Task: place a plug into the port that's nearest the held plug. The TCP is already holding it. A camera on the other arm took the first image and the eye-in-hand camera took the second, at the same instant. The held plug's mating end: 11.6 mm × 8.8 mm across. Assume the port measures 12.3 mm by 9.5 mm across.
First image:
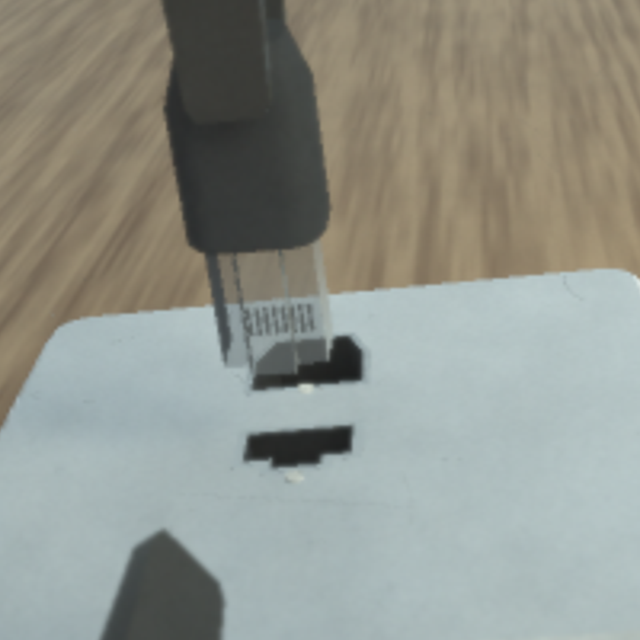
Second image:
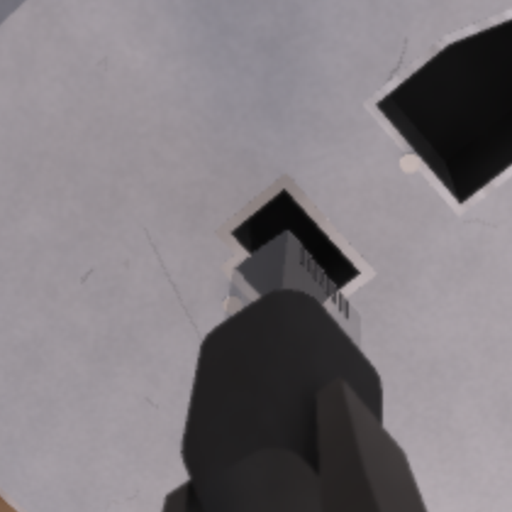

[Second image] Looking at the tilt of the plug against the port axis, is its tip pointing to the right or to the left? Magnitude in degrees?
5° right

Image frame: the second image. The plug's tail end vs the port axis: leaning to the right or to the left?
Left

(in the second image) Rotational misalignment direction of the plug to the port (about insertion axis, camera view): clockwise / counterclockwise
clockwise

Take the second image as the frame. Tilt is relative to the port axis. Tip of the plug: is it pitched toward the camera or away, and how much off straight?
Toward, 3°

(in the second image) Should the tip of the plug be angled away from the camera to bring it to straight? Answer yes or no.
yes

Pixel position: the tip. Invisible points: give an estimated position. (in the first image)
(279, 351)

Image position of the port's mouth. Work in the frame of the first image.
(298, 443)

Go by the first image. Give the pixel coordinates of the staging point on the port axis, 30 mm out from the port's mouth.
(264, 191)

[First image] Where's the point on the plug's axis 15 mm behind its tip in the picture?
(260, 228)

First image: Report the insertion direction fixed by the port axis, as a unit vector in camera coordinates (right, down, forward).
[0.12, 0.92, 0.37]

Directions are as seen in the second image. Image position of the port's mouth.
(295, 252)

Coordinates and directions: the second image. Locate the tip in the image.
(297, 290)

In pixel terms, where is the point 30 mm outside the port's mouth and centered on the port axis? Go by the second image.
(308, 389)

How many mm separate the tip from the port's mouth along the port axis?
11.3 mm

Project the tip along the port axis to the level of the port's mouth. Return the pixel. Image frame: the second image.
(294, 245)

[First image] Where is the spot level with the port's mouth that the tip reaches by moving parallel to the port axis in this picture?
(292, 442)

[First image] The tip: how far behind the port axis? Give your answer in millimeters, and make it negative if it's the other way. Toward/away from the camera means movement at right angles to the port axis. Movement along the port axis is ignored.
0.5
